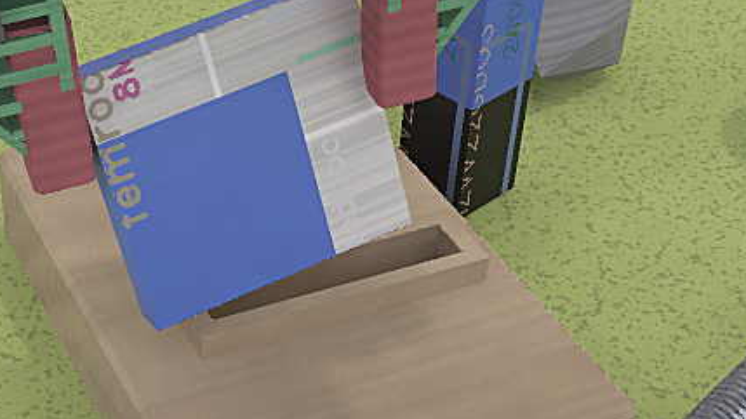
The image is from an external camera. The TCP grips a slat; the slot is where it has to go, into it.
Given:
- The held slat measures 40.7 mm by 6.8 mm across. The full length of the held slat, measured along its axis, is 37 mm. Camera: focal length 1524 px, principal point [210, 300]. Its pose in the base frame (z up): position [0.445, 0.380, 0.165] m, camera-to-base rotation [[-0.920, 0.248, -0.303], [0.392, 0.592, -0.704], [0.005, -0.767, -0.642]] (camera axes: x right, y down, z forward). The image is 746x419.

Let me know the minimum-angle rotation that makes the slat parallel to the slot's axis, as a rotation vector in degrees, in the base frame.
[-20, -9, 0]

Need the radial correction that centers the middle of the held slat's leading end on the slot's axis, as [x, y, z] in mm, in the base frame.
[-10.6, -3.8, 0.0]

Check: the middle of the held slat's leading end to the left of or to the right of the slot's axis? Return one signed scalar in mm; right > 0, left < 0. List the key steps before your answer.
Leading end at [278, 270], slot at [329, 269]
Gap along the axis ≈ 6.0 mm
Pushed straight in, it lands at [277, 302]
Its miss has a component of 50.9 px left
Scale that way ≈ 6.75 px/mm
Offset = 50.9 / 6.75 = 7.5 mm
So: -7.5

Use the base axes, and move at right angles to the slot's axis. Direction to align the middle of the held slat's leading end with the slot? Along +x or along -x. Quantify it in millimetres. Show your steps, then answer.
Move right ≈ 7.5 mm, along [-0.88, 0.47, 0.00]
Move to the far side ≈ 8.3 mm, along [-0.47, -0.88, 0.00]
x: 7.5 × -0.88 + 8.3 × -0.47 = -10.5 mm
So: -x, 10.5 mm

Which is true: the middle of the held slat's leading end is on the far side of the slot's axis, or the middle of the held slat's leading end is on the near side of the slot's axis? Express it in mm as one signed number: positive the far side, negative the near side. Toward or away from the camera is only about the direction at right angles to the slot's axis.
-8.3

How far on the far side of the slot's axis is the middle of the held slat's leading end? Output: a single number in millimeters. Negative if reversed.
-8.3

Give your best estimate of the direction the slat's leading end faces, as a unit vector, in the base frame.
[-0.15, 0.34, -0.93]

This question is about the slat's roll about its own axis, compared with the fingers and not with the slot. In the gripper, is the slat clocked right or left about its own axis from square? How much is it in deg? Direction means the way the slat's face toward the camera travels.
Right, 6°

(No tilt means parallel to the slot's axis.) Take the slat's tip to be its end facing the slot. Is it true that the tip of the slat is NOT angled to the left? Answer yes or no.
yes

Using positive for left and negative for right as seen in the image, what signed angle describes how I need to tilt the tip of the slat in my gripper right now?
17°

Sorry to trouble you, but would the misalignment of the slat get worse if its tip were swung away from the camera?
No

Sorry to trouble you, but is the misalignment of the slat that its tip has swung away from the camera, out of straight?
No

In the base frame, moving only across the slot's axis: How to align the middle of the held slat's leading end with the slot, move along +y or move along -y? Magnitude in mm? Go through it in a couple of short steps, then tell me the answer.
Move right ≈ 7.5 mm, along [-0.88, 0.47, 0.00]
Move to the far side ≈ 8.3 mm, along [-0.47, -0.88, 0.00]
y: 7.5 × 0.47 + 8.3 × -0.88 = -3.8 mm
So: -y, 3.8 mm
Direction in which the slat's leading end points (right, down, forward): [0.27, 0.87, 0.40]
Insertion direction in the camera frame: [0.00, 0.77, 0.64]
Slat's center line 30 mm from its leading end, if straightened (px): [286, 92]
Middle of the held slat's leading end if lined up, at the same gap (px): [332, 237]
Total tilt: 22°
